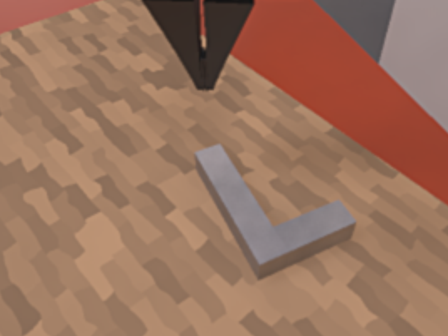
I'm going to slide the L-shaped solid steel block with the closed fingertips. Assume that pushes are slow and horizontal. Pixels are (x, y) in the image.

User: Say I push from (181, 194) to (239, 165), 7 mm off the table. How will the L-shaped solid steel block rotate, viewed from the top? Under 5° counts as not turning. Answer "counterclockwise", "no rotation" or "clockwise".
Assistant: clockwise

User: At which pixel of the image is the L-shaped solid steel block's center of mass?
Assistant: (262, 214)

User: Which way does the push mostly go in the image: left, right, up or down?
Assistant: right
